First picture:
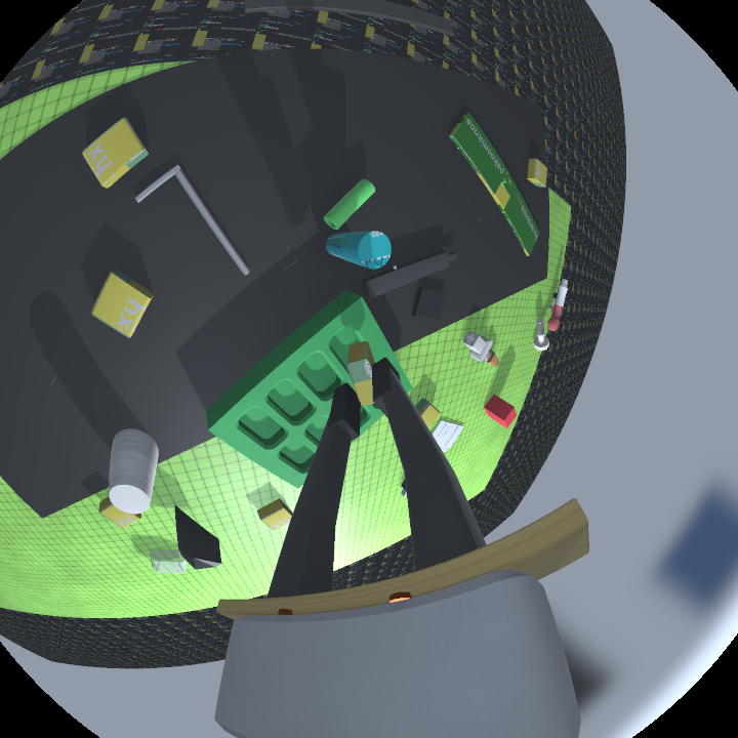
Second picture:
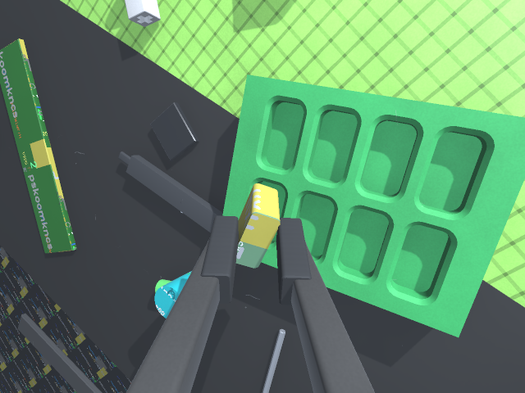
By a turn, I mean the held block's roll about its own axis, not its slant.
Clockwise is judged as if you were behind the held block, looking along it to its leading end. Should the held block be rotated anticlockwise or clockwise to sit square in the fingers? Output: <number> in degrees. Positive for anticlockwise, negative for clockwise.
19
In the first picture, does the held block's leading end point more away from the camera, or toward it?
Away
